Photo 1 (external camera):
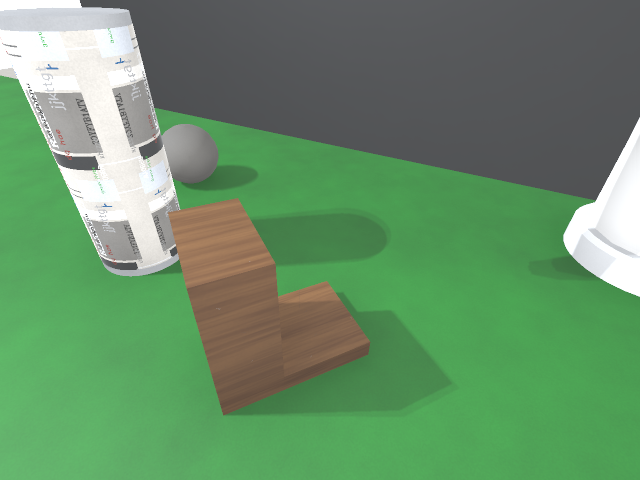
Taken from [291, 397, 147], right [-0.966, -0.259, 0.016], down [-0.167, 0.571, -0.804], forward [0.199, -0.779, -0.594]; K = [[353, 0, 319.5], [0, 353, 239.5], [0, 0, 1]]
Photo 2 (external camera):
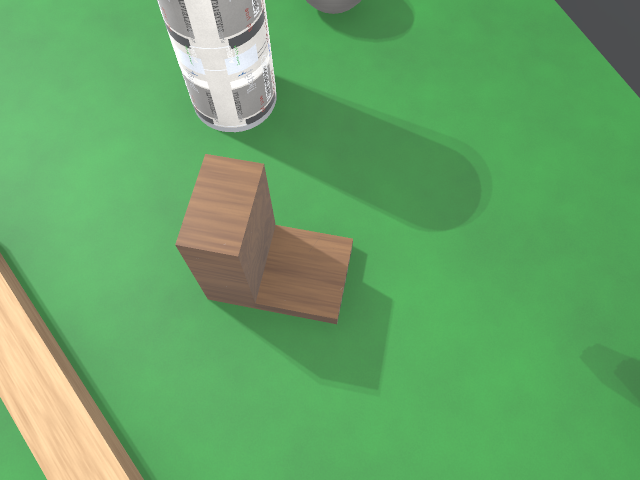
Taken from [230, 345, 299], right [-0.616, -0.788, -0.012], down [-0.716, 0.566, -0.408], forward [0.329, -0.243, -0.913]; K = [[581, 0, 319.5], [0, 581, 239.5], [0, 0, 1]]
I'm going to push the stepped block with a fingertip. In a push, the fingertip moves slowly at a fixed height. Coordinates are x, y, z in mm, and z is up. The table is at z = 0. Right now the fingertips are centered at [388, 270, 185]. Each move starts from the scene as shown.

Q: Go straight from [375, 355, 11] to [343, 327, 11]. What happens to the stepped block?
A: It slides, and turns counterclockwise by about 30° (seen from above).

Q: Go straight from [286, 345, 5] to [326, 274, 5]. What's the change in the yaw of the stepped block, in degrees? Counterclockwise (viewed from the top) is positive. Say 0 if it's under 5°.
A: 44

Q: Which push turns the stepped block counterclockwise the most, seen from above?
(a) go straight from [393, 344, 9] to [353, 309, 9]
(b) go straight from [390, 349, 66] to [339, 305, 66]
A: (b)

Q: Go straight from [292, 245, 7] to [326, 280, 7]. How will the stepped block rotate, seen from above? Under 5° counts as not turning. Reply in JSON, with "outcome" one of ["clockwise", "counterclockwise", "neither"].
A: {"outcome": "neither"}
